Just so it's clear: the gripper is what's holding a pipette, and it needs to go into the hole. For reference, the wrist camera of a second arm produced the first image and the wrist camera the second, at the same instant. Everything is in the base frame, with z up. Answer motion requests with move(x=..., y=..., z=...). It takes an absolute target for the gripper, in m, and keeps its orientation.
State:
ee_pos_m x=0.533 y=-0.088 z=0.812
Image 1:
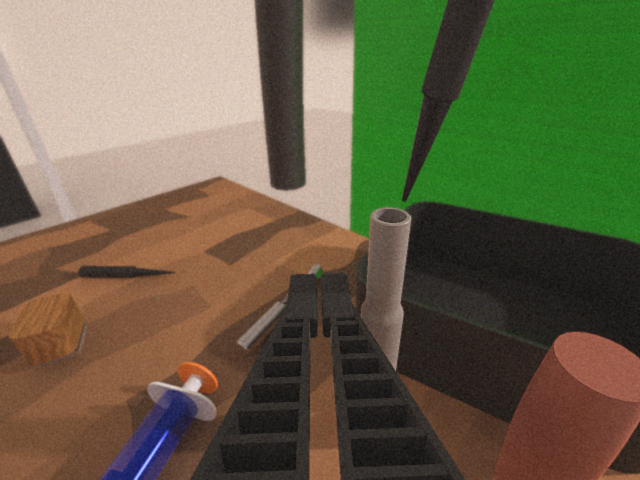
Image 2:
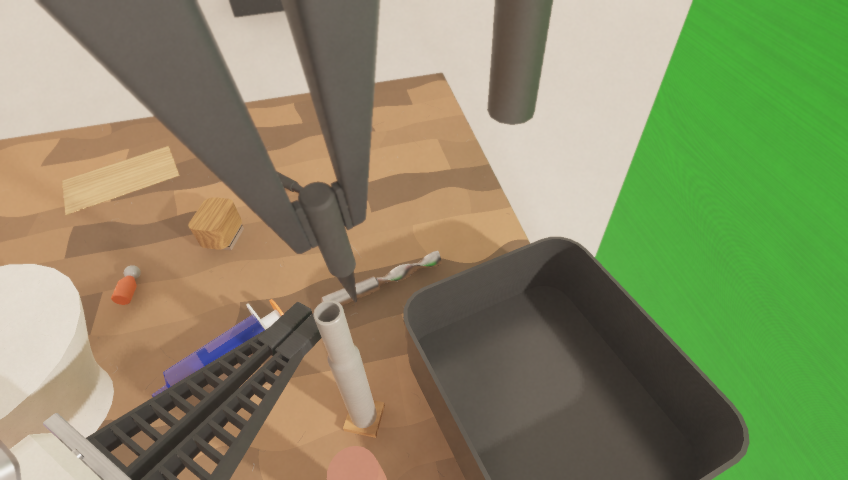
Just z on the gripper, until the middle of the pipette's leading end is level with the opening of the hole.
move(x=0.533, y=-0.088, z=0.812)
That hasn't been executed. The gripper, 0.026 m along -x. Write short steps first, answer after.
Now at x=0.533 y=-0.088 z=0.812
Move by x=-0.026 y=0.000 z=0.000
x: 0.533 - 0.026 = 0.507
y: -0.088 + 0.000 = -0.088
z: 0.812 + 0.000 = 0.812
Answer: move(x=0.507, y=-0.088, z=0.812)
